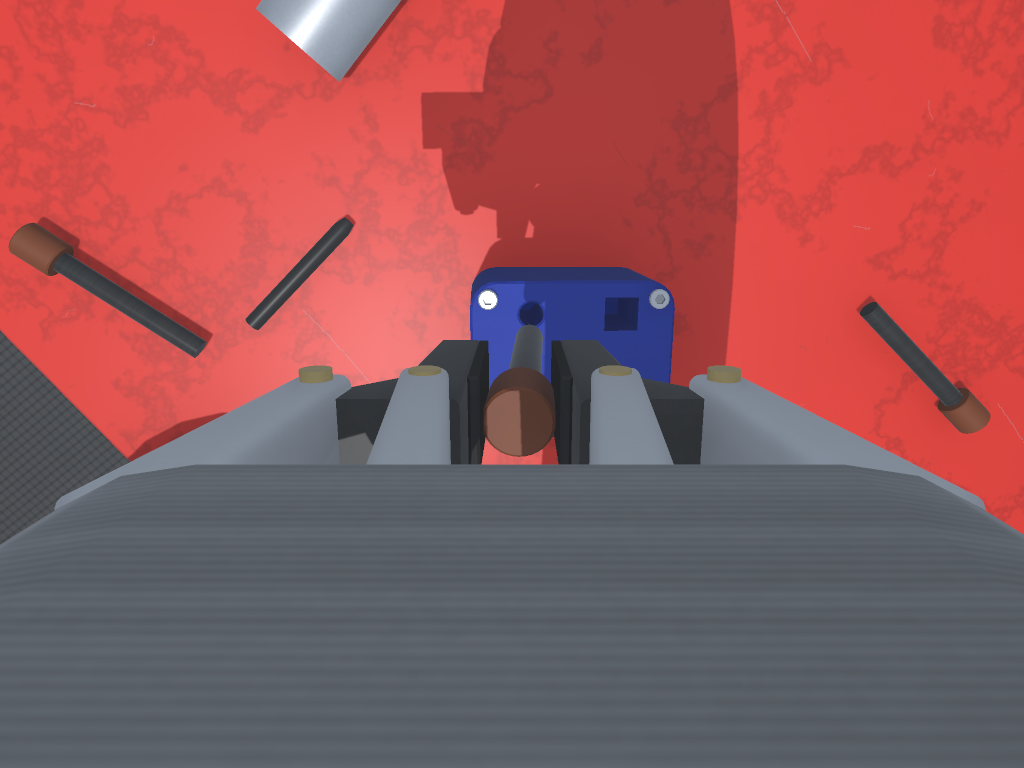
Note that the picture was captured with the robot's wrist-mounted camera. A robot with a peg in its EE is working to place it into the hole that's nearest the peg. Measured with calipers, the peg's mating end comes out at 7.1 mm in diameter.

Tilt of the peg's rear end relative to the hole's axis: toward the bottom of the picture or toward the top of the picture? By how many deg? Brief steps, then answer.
Tip at [529, 337]
50 mm back along its center line: [522, 394]
If it were straight, that would be at [548, 388]
The difference has a component of 5.2 px toward the bottom of the picture
At about 4.96 px/mm, that's 5.2 / 4.96 = 1.0 mm
Its rear end leans asin(1.0 / 50) = 1° that way, so its tip points toward the top of the picture
So: 1° down
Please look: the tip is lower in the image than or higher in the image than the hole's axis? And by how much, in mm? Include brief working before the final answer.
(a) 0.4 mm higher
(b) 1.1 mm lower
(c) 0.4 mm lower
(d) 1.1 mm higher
Tip at [529, 337], hole at [531, 314]
Gap along the axis ≈ 30.4 mm
Pushed straight in, it lands at [522, 318]
Its miss has a component of 3.6 px toward the bottom of the picture
Scale that way ≈ 3.22 px/mm
Offset = 3.6 / 3.22 = 1.1 mm
So: b
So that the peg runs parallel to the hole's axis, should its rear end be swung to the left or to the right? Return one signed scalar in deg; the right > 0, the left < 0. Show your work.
Tip at [529, 337]
50 mm back along its center line: [522, 394]
If it were straight, that would be at [548, 388]
The difference has a component of 26.0 px to the left
At about 5.14 px/mm, that's 26.0 / 5.14 = 5.1 mm
Its rear end leans asin(5.1 / 50) = 6° that way, so its tip points to the right
So: 6
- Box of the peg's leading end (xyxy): [516, 324, 542, 350]
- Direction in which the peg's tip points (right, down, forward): [0.04, -0.28, 0.96]
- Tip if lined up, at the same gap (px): [540, 333]
